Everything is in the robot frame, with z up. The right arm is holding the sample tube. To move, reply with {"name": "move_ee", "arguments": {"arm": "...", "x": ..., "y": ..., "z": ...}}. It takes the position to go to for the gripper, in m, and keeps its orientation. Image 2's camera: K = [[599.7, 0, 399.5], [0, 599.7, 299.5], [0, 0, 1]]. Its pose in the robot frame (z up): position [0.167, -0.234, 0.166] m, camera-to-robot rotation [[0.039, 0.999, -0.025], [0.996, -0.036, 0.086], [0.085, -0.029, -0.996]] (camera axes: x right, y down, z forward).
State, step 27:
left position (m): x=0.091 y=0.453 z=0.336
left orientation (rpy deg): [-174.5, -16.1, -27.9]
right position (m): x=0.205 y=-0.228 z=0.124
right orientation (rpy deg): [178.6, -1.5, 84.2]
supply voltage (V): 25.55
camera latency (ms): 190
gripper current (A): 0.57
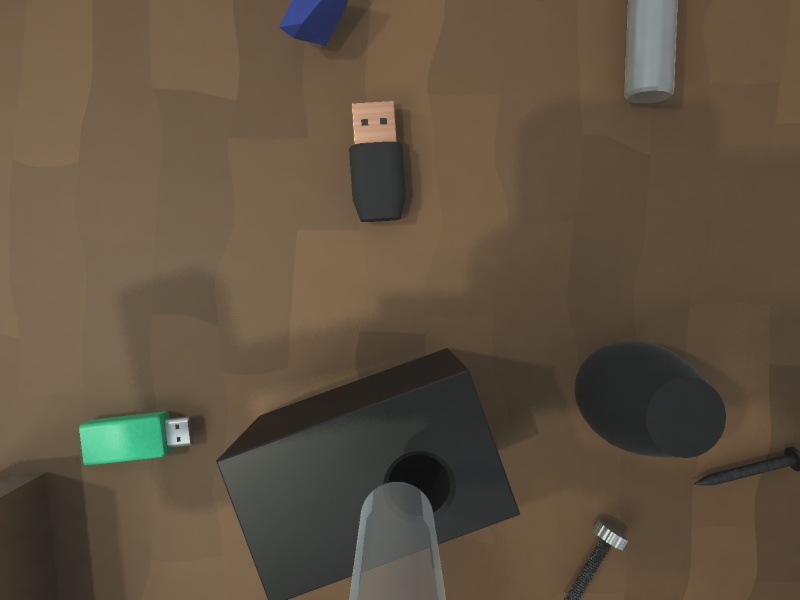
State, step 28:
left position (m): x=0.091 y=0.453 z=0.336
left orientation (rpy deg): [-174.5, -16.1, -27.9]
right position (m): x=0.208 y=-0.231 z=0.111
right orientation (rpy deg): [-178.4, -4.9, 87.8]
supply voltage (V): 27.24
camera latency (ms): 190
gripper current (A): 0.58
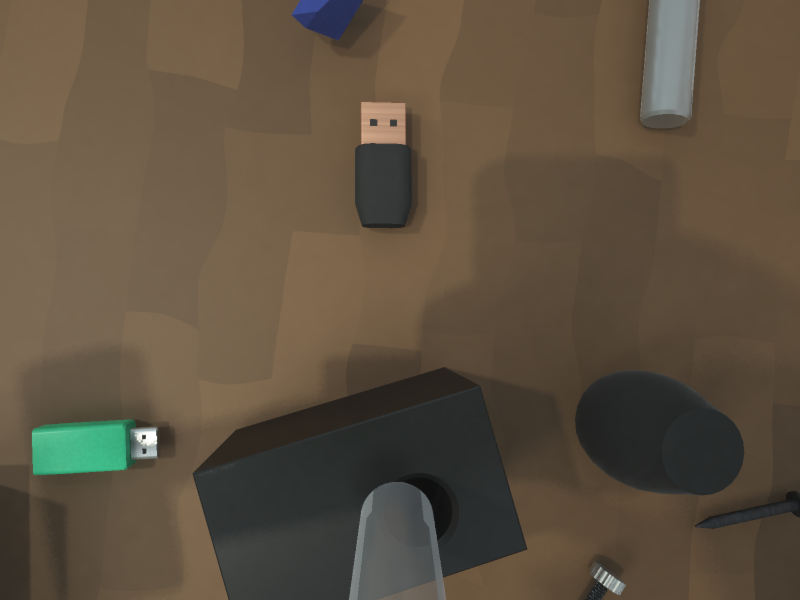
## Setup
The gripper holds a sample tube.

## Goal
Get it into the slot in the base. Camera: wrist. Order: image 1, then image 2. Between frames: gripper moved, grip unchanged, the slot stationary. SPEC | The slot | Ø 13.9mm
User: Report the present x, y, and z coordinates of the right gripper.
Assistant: x=0.208 y=-0.231 z=0.111
